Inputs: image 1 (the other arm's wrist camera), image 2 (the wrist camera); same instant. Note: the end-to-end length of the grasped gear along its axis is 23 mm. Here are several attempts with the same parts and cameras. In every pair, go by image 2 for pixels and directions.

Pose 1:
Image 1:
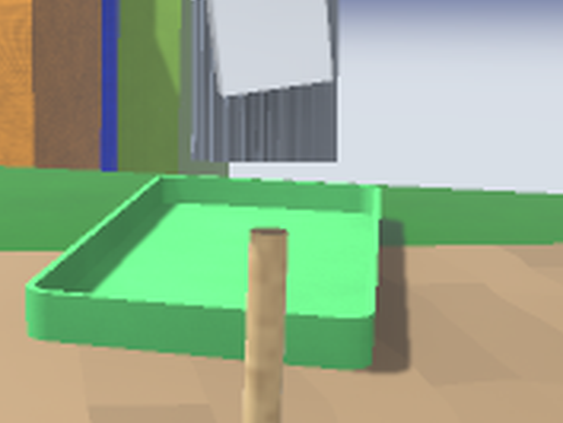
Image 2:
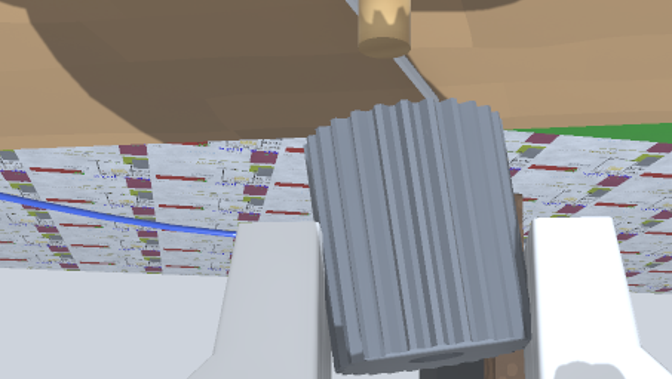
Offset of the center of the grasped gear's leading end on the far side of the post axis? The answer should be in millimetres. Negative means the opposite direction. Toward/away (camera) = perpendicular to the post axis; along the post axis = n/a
-1.0
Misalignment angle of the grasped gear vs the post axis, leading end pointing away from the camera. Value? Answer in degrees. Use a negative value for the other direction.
1
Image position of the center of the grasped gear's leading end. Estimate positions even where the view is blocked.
(403, 136)
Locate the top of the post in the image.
(384, 48)

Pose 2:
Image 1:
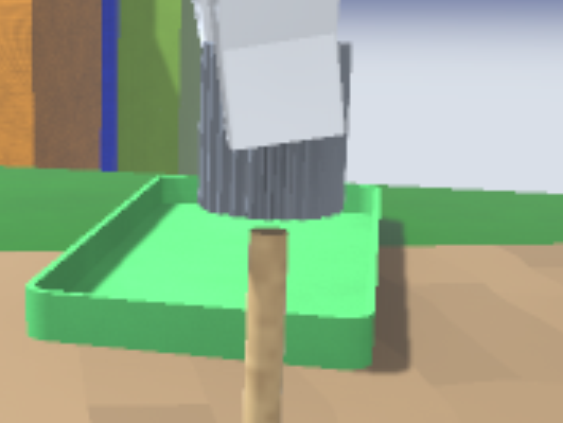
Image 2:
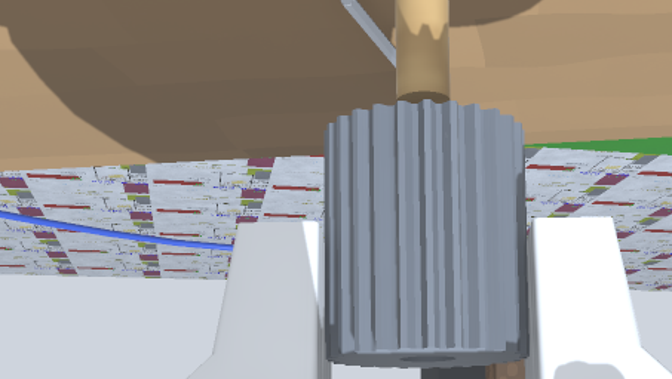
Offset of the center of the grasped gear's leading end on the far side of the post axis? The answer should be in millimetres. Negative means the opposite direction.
0.0
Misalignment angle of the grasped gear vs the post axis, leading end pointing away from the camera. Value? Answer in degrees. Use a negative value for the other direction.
0
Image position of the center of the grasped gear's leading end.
(424, 135)
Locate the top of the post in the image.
(423, 101)
